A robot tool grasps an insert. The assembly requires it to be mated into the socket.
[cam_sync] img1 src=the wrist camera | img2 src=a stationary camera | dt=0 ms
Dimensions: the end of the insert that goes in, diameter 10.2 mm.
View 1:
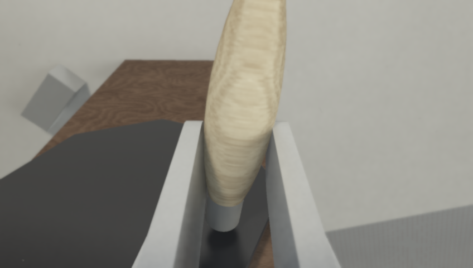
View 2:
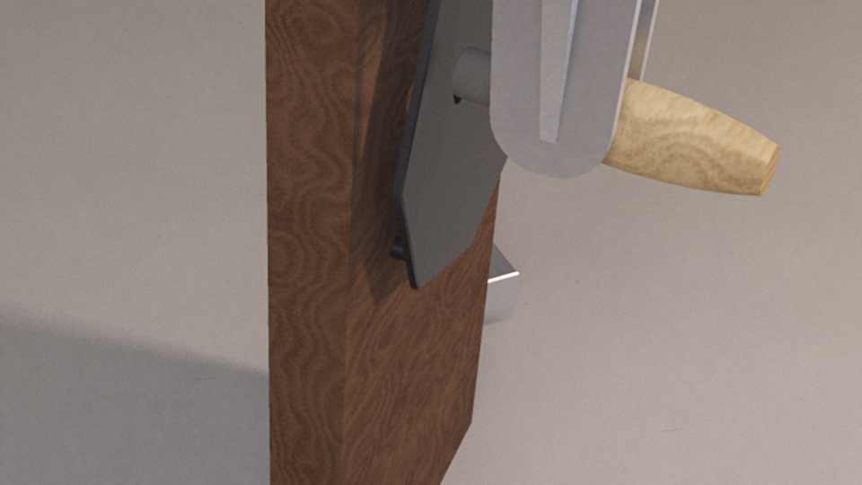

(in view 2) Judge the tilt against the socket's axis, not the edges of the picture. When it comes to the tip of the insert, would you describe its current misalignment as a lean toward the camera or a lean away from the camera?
Away
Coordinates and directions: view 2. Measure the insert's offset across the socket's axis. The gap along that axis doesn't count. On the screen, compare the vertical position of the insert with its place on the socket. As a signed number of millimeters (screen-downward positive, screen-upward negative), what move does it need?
+2 mm
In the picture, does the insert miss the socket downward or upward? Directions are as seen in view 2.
It misses upward in the picture.
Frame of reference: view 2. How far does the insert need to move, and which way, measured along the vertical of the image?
2 mm toward the bottom
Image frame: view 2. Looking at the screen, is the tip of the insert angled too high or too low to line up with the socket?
Too high
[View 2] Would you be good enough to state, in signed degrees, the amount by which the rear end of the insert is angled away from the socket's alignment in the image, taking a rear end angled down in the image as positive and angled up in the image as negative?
+3.1°
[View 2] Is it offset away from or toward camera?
Toward
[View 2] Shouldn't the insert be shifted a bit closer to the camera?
No
